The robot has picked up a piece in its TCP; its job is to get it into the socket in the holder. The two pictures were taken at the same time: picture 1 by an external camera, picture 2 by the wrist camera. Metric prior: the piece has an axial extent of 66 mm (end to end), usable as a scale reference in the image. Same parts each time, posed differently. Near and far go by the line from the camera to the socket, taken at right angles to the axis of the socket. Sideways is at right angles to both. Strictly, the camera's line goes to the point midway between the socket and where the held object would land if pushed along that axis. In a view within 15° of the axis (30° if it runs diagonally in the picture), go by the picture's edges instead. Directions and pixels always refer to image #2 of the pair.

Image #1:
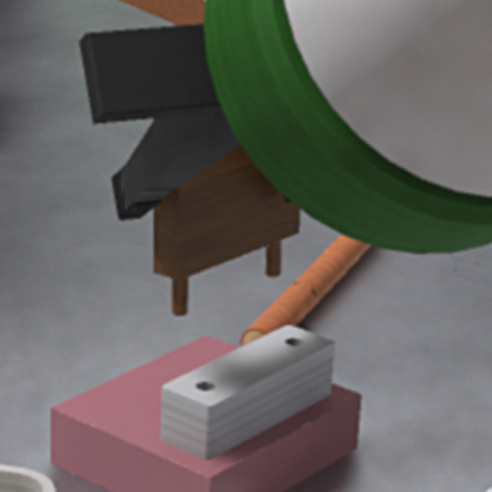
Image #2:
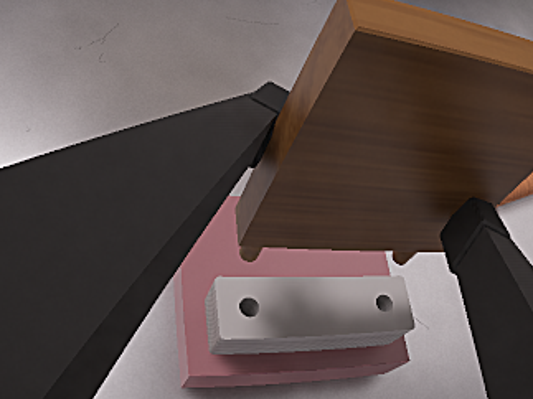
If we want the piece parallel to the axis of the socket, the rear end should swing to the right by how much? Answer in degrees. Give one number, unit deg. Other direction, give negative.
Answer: -0.3
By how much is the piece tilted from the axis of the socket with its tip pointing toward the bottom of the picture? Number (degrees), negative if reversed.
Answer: +3.0
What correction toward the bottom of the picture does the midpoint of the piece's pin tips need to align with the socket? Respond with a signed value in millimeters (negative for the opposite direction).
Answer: +4.0
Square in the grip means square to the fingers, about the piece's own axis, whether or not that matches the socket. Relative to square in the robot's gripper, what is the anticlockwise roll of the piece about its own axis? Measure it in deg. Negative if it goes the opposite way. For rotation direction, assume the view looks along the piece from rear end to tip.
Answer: +28.8
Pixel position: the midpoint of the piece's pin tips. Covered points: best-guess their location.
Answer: [327, 257]
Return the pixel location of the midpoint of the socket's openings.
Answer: [320, 305]
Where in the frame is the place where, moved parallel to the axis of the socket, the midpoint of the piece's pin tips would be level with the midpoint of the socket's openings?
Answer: [300, 287]
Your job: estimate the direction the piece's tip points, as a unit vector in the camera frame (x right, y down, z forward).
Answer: [-0.43, 0.60, 0.68]
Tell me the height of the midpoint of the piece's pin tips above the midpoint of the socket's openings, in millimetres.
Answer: 19.1 mm

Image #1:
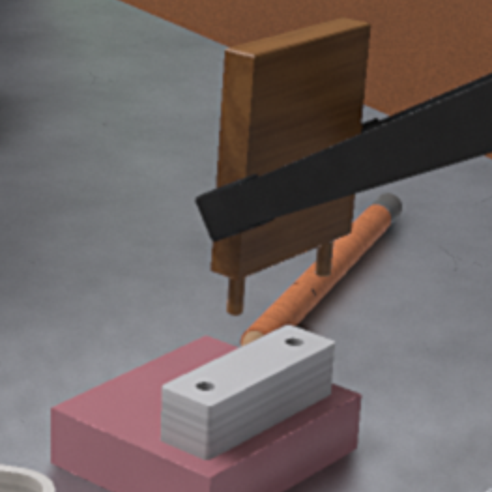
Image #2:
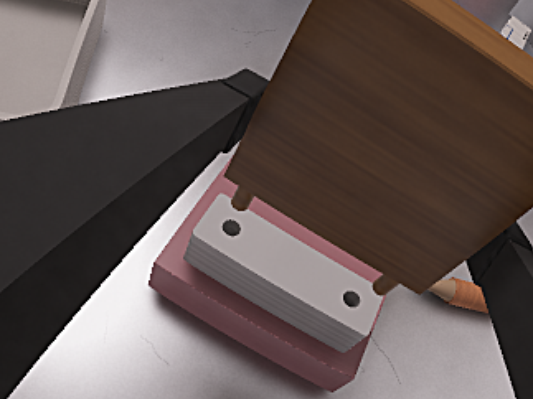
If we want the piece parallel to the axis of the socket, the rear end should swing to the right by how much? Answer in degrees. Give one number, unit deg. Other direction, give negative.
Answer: -1.6
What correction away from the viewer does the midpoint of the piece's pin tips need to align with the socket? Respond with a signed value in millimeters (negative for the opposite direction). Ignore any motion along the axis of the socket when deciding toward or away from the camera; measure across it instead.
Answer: +7.5
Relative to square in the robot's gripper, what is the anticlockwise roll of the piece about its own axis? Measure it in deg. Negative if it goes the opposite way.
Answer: -3.2
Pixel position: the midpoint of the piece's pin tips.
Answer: [309, 248]
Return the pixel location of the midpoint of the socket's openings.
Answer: [291, 264]
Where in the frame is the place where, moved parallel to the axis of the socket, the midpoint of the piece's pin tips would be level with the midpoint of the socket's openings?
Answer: [280, 286]
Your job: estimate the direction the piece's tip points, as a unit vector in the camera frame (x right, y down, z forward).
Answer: [-0.46, 0.58, 0.68]
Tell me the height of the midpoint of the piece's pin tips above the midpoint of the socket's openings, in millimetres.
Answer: 21.7 mm

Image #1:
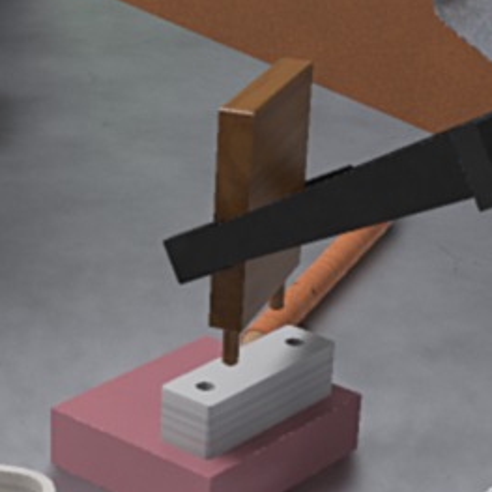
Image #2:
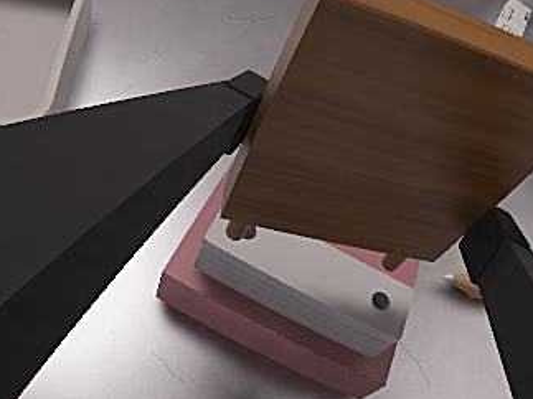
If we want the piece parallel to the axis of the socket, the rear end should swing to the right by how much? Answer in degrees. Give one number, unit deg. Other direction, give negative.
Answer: 0.0
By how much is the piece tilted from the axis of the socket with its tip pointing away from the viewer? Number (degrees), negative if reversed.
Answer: 0.0
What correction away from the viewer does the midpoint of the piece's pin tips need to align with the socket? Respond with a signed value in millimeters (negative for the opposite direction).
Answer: +3.1
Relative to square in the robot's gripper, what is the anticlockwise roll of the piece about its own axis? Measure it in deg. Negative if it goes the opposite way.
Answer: +18.5
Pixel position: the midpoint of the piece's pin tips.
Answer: [314, 250]
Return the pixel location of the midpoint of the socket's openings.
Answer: [314, 266]
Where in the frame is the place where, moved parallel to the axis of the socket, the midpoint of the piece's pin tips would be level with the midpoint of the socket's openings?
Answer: [300, 269]
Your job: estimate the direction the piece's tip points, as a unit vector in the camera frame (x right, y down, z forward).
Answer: [-0.43, 0.60, 0.68]
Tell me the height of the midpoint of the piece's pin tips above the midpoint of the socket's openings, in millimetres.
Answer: 9.8 mm
